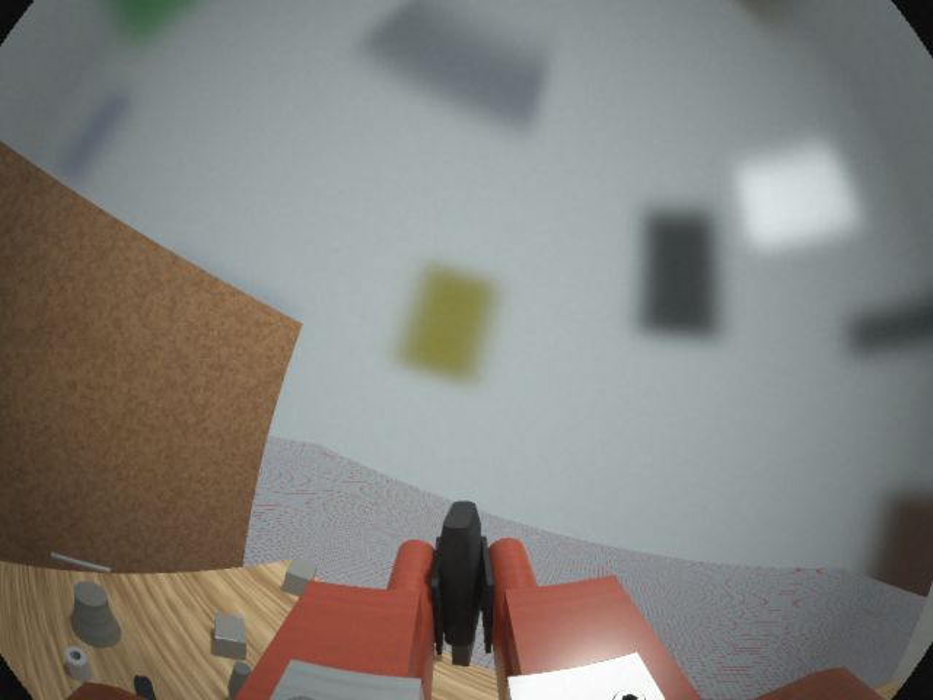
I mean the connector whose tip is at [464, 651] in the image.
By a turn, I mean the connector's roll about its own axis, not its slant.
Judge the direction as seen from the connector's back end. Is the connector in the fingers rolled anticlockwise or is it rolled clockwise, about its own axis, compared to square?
Clockwise
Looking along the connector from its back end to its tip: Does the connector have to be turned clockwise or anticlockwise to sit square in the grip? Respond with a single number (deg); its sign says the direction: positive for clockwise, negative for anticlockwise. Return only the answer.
-11
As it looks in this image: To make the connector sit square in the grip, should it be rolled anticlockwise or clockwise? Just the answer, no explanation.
Anticlockwise
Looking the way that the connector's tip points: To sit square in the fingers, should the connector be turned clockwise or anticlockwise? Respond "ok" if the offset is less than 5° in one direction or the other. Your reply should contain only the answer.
Anticlockwise
